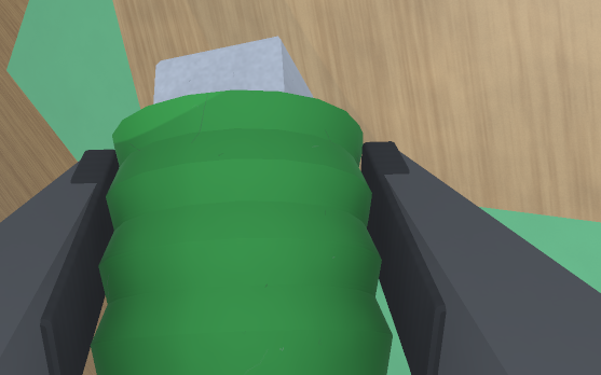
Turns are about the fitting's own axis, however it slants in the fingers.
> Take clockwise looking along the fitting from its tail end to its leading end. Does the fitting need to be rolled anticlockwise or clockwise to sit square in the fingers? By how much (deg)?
19° clockwise
